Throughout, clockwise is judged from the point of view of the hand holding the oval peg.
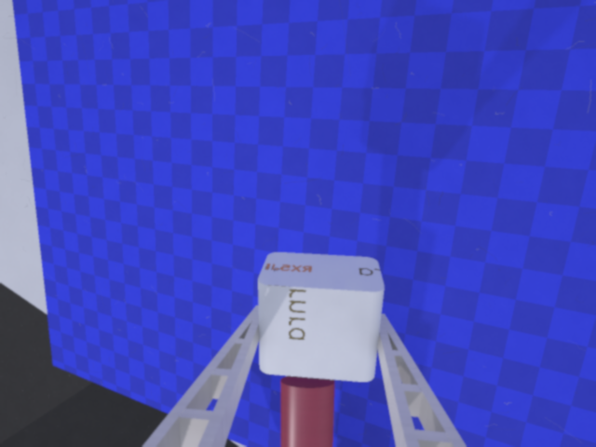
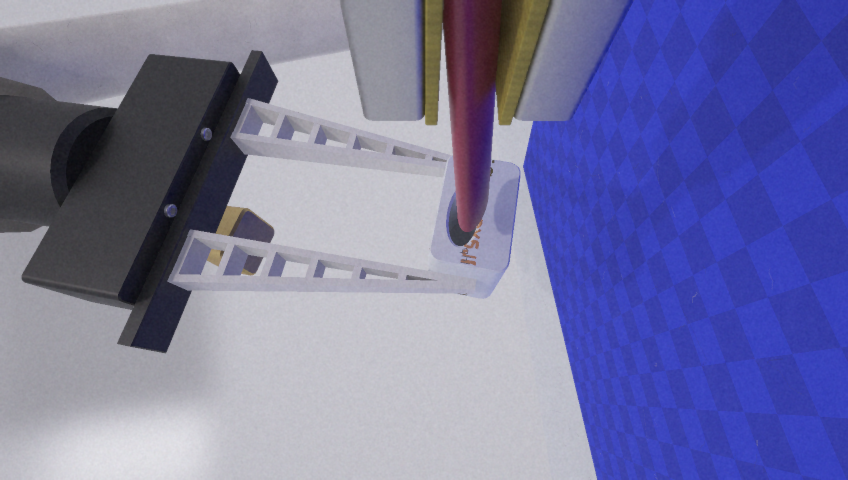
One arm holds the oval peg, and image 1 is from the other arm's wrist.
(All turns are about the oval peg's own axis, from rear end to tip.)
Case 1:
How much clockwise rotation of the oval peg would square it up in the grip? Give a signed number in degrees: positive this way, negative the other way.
-14.9
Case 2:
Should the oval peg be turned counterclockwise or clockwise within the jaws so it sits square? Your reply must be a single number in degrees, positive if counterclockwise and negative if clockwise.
14.9
